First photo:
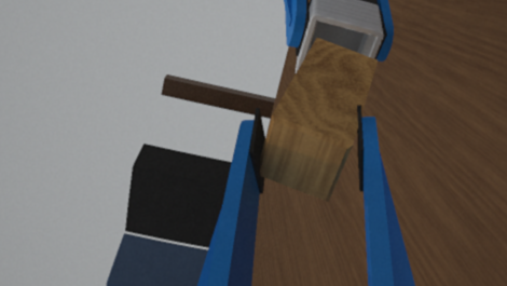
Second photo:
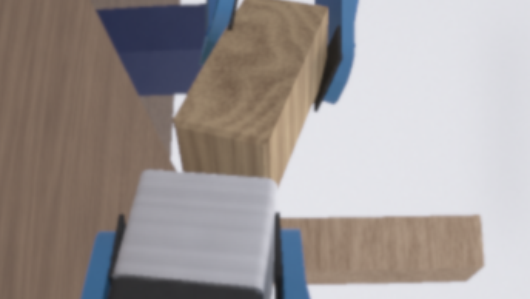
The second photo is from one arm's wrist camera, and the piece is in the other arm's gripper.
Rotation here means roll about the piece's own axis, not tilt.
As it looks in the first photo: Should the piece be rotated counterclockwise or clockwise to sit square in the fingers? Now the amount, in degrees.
19 degrees counterclockwise

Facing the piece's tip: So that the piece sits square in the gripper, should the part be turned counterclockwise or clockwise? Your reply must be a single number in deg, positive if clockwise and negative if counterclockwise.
19
